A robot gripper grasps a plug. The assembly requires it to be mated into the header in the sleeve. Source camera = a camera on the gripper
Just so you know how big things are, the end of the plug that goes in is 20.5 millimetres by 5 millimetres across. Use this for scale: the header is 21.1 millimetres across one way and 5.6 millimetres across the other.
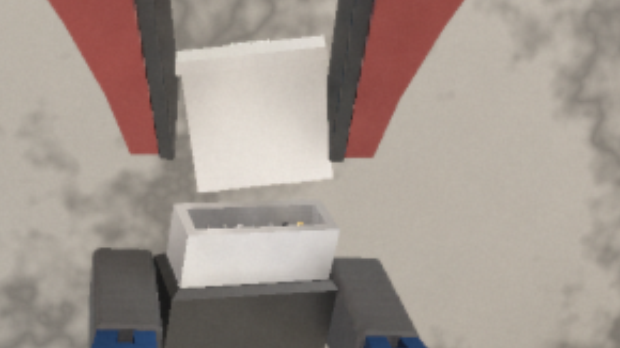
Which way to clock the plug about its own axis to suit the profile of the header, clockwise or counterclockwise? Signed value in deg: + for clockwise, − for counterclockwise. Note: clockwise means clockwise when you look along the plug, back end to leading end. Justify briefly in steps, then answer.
Across its leading end, its midline runs from (198, 186) to (331, 172)
Matched to the header, that would run from (201, 194) to (326, 165)
So it's rolled about 17° clockwise
So: -17

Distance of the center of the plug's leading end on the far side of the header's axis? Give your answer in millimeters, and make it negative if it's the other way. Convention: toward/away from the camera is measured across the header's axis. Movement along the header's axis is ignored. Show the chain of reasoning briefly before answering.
Leading end at (265, 179), header at (257, 216)
Gap along the axis ≈ 4.8 mm
Pushed straight in, it lands at (260, 206)
Its miss has a component of 10.7 px away from the camera
Scale that way ≈ 3.36 px/mm
Offset = 10.7 / 3.36 = 3.2 mm
So: 3.2

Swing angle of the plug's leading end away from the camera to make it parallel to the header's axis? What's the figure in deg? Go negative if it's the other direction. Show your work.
If it were straight, the plug would be seen about 61° from end-on
It's seen about 66° from end-on
Its back end leans 66 - 61 = 5° away from the camera, so its leading end points toward the camera
So: 5

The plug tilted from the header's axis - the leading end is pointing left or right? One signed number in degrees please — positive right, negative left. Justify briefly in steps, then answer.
Leading end at (265, 179)
20 mm back along its center line: (250, 56)
If it were straight, that would be at (287, 61)
The difference has a component of 37.3 px left
At about 6.86 px/mm, that's 37.3 / 6.86 = 5.4 mm
Its back end leans asin(5.4 / 20) = 16° that way, so its leading end points right
So: 16
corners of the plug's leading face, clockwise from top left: (199, 180), (330, 166), (332, 179), (198, 193)
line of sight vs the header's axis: 58°
